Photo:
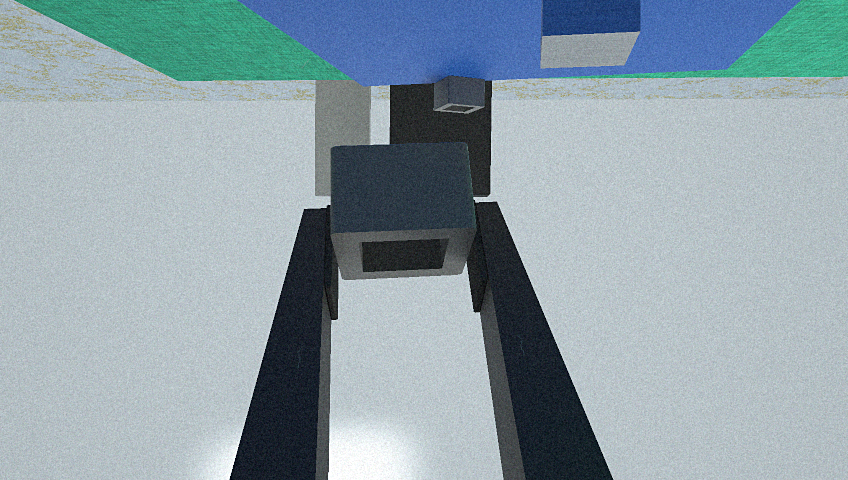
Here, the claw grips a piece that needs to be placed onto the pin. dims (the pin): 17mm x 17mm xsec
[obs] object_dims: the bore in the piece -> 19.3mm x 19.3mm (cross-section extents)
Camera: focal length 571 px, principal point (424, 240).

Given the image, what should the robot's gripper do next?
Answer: Swing the piece's tail end 7 deg left and 19 deg away from the camera, pivoting on its leading end. Roll it 13 deg counterclockwise, as seen from its tail end. Move the piece 39.5 mm right and 23.7 mm toward the camera. Then guide it straight on.

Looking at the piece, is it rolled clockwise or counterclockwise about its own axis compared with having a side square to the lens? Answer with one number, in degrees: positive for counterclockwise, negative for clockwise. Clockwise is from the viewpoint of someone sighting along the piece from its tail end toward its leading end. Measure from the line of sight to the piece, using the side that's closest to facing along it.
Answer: -2

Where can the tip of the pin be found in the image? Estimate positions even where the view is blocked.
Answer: (585, 51)

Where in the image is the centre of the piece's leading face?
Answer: (398, 176)

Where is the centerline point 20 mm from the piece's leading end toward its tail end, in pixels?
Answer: (403, 254)

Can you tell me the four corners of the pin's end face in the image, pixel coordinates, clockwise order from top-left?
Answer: (542, 36), (640, 31), (624, 65), (540, 68)

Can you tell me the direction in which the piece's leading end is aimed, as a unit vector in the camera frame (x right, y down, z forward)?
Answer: [-0.07, -0.92, 0.38]

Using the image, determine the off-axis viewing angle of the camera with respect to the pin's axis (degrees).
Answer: 69 deg

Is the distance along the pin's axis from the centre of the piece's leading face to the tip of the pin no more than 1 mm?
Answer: No

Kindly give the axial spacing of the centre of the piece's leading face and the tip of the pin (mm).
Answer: 21.1 mm

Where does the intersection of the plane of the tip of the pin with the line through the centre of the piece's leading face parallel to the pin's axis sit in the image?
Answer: (401, 90)

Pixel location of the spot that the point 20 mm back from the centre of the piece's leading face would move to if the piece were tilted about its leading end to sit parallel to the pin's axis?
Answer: (396, 259)
